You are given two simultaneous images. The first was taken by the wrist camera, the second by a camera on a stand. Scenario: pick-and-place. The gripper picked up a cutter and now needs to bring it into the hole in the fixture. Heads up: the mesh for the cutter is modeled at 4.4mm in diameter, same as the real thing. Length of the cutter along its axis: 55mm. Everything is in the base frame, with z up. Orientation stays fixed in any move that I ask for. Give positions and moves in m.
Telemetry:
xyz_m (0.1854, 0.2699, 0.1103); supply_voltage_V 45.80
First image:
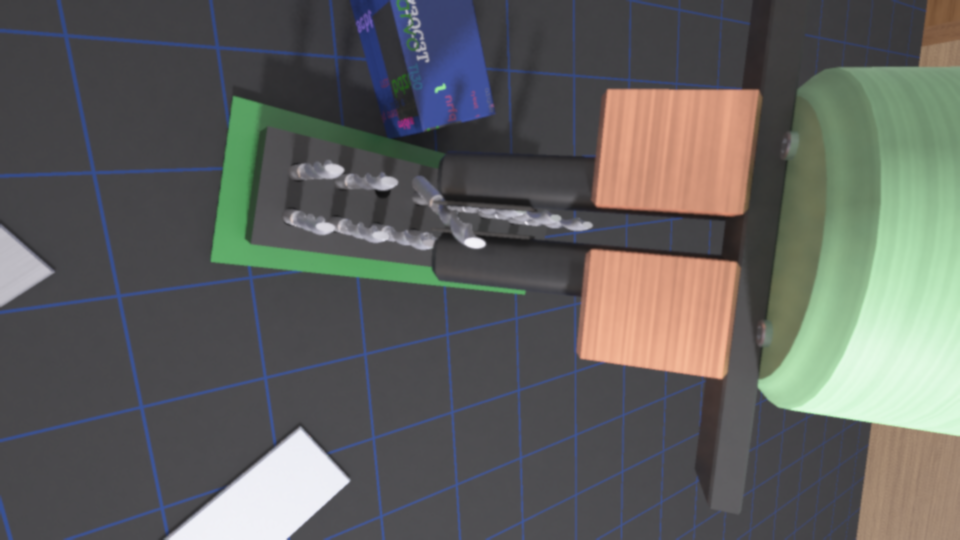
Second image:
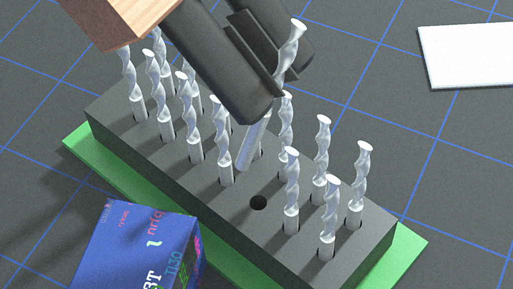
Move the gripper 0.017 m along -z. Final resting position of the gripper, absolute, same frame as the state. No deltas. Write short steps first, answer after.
Now at (0.1854, 0.2699, 0.1103)
Move by (0.0000, 0.0000, -0.0170)
x: 0.1854 + 0.0000 = 0.1854
y: 0.2699 + 0.0000 = 0.2699
z: 0.1103 - 0.0170 = 0.0933
Answer: (0.1854, 0.2699, 0.0933)
